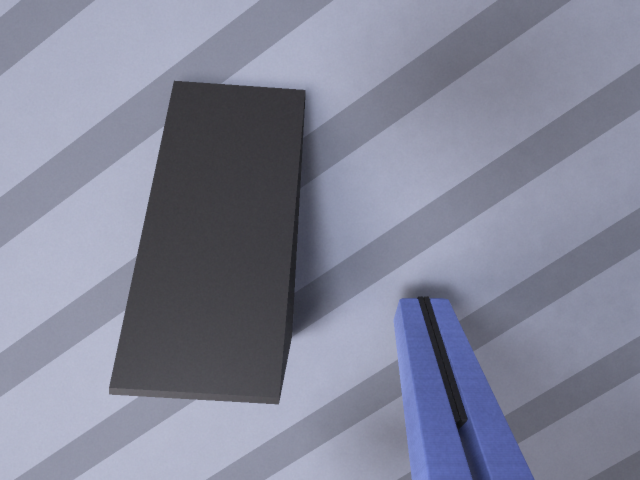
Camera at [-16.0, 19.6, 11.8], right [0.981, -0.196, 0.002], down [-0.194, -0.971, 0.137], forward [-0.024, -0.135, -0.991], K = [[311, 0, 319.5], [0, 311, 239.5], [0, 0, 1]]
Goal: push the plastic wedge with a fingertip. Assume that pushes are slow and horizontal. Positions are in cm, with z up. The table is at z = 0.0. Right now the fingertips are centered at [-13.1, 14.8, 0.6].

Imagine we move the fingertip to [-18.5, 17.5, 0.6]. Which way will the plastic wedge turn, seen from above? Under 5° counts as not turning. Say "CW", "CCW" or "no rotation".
no rotation
